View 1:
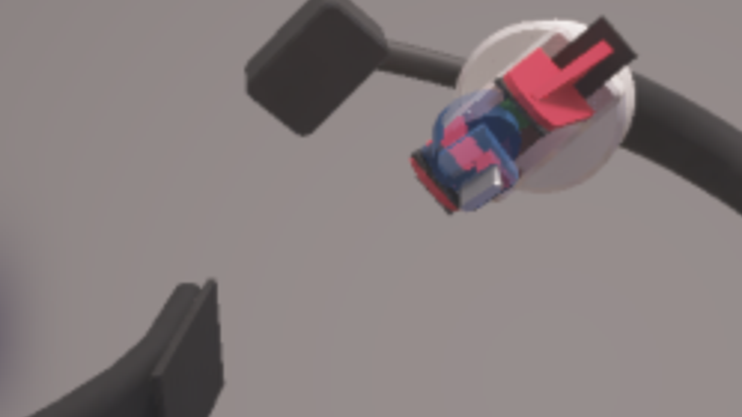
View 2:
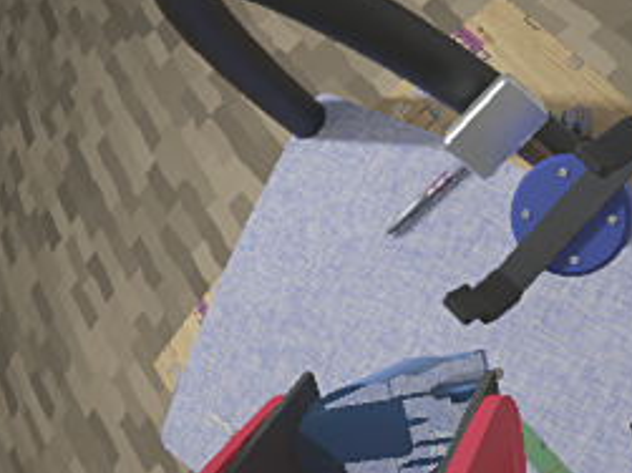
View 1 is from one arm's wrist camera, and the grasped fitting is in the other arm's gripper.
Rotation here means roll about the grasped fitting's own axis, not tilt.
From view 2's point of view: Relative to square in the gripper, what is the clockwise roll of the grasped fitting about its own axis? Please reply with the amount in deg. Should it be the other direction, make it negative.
-8.2
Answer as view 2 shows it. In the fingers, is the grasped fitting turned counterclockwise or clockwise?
Counterclockwise
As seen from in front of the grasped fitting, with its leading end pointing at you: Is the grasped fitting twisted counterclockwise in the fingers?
No
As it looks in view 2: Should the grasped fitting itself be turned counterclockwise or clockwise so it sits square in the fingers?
Clockwise
